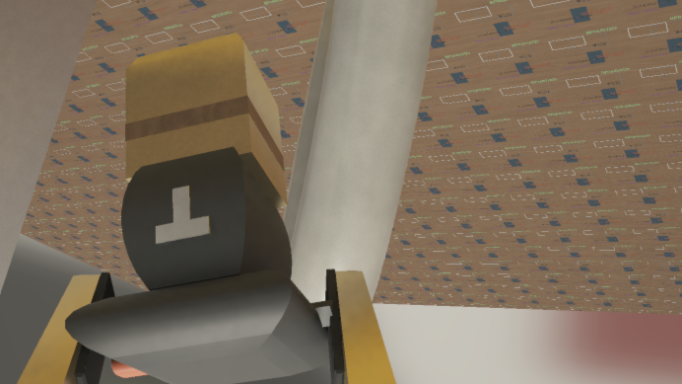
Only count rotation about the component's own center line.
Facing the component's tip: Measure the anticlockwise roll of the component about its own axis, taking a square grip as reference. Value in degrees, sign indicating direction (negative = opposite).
-15
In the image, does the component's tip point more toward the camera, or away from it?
Away
